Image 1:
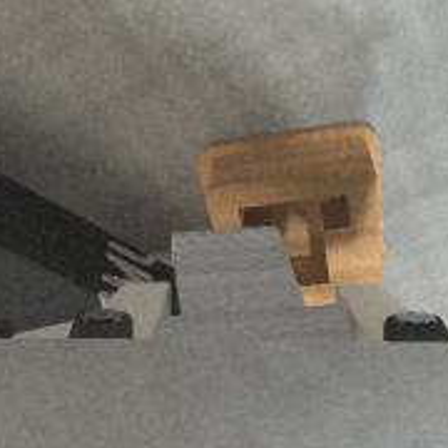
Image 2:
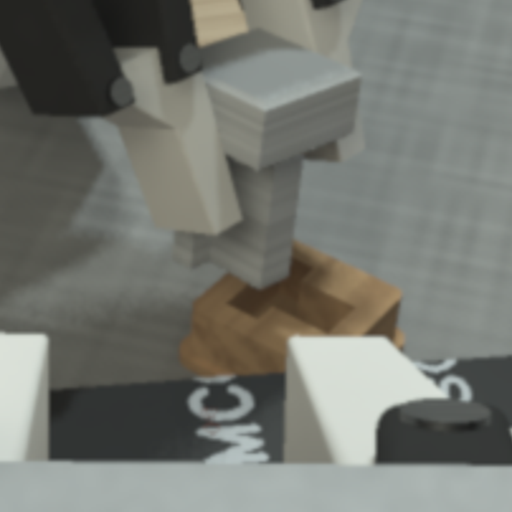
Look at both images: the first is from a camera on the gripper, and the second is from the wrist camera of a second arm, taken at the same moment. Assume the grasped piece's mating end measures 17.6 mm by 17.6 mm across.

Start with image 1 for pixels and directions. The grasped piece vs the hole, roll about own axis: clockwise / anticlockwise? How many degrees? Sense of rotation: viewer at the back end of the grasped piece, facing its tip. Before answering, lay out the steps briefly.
Across its tip, its midline runs from (176, 275) to (271, 269)
Matched to the hole, that would run from (177, 282) to (270, 262)
So it's rolled about 10° clockwise
Answer: Clockwise, 10°
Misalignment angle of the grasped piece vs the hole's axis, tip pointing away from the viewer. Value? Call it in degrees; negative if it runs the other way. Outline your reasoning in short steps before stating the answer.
If it were straight, the grasped piece would be seen about 38° from end-on
It's seen about 33° from end-on
Its back end leans 38 - 33 = 5° toward the viewer, so its tip points away from the viewer
Answer: 5
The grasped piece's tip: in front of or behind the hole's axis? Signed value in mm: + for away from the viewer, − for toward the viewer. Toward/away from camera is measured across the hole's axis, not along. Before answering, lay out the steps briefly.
Image 1: tip at (224, 272), hole at (298, 245)
Image 2: tip at (238, 265), hole at (297, 298)
Let g be the gap along the axis, d the offset away from image 1's camera, and s the offset to the right in image 1
s ≈ -13.6 mm
In image 1 it looks 3.2 mm out along the axis: 0.59 g + 0.81 d + 0.06 s = 3.2
In image 2 it looks 4.8 mm out along the axis: 0.77 g - 0.36 d + 0.53 s = 4.8
Solving: g = 13.4 mm, d = -4.8 mm
Answer: -4.8
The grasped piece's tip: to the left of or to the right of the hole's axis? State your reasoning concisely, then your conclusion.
Tip at (224, 272), hole at (298, 245)
Gap along the axis ≈ 13.3 mm
Pushed straight in, it lands at (225, 228)
Its miss has a component of 72.5 px to the left
Scale that way ≈ 5.35 px/mm
Offset = 72.5 / 5.35 = 13.6 mm
Answer: Left
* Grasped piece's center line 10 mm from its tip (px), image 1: (231, 305)
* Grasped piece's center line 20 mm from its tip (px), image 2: (249, 169)
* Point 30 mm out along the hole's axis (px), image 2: (313, 172)
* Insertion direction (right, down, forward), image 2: [-0.02, 0.76, 0.65]
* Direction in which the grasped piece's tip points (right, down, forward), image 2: [-0.06, 0.85, 0.53]
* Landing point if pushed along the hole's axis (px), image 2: (233, 320)
